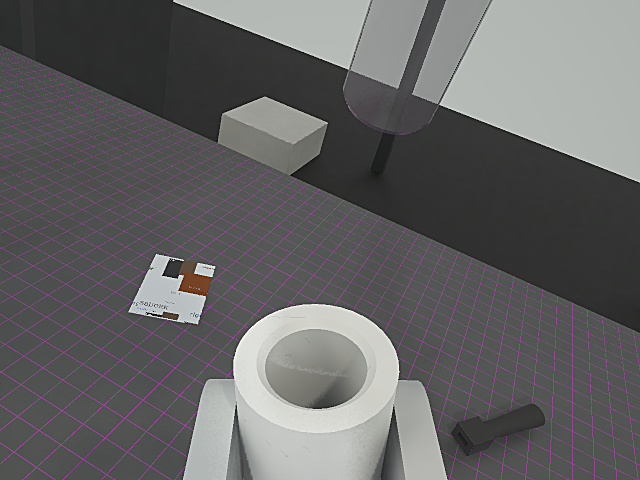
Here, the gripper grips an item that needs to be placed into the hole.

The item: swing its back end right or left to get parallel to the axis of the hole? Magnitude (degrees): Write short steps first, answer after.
Leading end at (386, 105)
10 mm back along its center line: (412, 40)
If it were straight, that would be at (394, 28)
The difference has a component of 18.0 px right
At about 8.15 px/mm, that's 18.0 / 8.15 = 2.2 mm
Its back end leans asin(2.2 / 10) = 13° that way, so its leading end points left
Final answer: left, 13°
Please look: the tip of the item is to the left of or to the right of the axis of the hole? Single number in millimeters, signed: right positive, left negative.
6.6
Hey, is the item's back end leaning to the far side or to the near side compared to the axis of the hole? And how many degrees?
near side, 17°
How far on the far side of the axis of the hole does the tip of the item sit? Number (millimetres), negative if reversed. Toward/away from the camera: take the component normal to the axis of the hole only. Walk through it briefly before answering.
Leading end at (386, 105), hole at (316, 360)
Gap along the axis ≈ 27.1 mm
Pushed straight in, it lands at (369, 262)
Its miss has a component of 100.7 px to the far side
Scale that way ≈ 4.53 px/mm
Offset = 100.7 / 4.53 = 22.2 mm
Final answer: 22.2
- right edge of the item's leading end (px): (425, 115)
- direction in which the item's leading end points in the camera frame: [-0.22, 0.58, 0.78]
